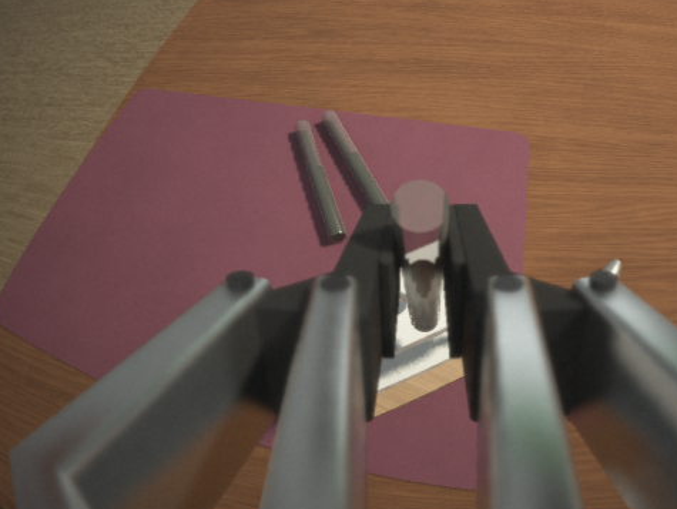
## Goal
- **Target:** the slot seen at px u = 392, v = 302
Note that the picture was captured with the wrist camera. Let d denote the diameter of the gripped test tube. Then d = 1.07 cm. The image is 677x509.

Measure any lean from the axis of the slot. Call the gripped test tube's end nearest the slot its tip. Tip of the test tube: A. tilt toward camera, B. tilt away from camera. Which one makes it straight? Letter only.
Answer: A

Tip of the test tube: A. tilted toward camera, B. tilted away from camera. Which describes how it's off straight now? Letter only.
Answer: B

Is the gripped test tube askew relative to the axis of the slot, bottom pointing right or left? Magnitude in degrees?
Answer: 2 degrees right

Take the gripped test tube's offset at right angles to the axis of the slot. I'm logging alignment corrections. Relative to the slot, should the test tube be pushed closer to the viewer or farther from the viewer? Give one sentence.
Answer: It should be pushed farther from the viewer.

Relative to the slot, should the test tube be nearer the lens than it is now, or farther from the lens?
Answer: Farther
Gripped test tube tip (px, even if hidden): x=424, y=318
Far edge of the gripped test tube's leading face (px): x=423, y=306
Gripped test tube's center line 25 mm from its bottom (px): x=423, y=302
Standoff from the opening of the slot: 17 mm
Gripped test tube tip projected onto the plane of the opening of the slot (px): x=424, y=335
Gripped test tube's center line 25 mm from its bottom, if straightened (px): x=424, y=288
